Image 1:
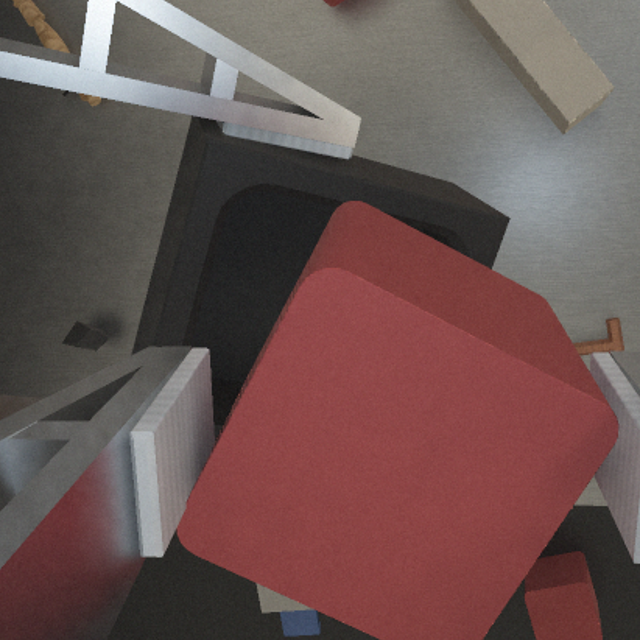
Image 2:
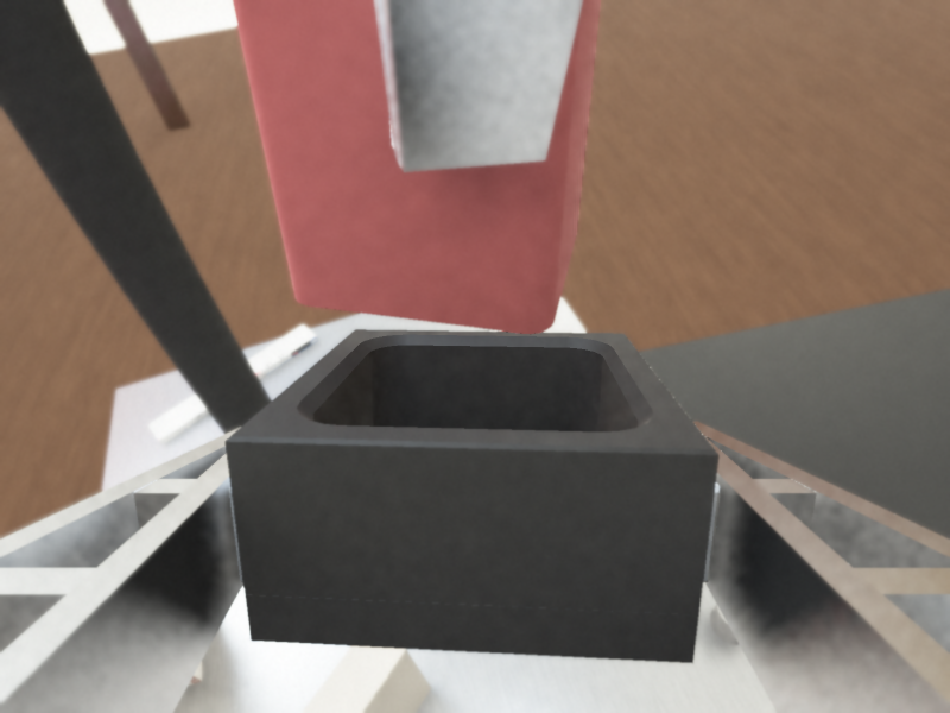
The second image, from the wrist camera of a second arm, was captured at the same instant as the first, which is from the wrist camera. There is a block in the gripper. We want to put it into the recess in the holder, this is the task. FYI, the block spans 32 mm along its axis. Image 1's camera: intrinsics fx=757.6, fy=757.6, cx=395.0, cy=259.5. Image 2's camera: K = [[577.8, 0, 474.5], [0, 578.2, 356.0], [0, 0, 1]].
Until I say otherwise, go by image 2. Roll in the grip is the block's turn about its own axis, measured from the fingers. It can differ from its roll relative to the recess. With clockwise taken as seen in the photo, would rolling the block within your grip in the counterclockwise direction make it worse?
No
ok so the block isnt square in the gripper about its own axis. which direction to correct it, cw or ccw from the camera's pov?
ccw
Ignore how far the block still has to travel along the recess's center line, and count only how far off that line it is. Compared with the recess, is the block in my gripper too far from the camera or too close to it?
It's too far from the camera.
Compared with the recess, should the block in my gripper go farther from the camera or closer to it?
It should go closer to the camera.
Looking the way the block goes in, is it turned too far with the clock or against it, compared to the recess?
With it
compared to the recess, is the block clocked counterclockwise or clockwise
clockwise
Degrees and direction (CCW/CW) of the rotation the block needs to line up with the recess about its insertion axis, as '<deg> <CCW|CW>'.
10 CCW
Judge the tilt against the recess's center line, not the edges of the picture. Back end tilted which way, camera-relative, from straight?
Toward the camera.
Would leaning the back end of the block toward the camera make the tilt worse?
Yes
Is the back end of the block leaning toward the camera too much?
Yes
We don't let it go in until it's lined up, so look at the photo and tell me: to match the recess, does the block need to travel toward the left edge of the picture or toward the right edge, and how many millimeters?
Toward the right edge, 4 mm
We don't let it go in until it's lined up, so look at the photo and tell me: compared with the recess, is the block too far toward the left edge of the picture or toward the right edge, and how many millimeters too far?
Toward the left edge, 4 mm
